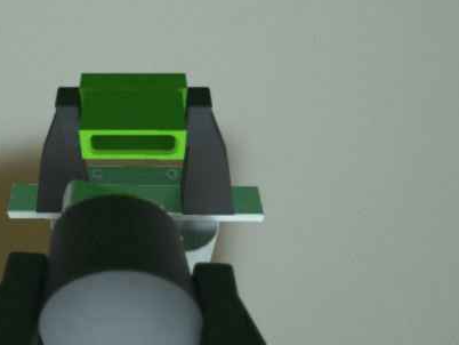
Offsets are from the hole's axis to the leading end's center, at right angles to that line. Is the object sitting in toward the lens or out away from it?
in
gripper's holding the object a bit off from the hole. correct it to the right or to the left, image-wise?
to the right
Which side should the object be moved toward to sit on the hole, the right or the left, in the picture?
right
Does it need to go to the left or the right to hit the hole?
right
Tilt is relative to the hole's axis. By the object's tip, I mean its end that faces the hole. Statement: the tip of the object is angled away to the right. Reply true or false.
false
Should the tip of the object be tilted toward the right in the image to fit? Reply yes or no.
yes
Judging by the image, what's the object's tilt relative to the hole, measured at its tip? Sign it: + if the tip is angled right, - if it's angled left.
-4°
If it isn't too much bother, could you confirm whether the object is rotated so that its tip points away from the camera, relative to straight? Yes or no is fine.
Yes
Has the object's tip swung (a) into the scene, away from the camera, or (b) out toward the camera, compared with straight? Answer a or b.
a
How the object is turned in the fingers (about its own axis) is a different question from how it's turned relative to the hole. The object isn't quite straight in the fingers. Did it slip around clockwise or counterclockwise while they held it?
It slipped around clockwise, 15 degrees.
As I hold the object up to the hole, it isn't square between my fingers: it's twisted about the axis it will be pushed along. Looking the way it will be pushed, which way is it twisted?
Clockwise
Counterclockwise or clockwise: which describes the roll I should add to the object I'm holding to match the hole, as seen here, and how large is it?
Counterclockwise, 21°.
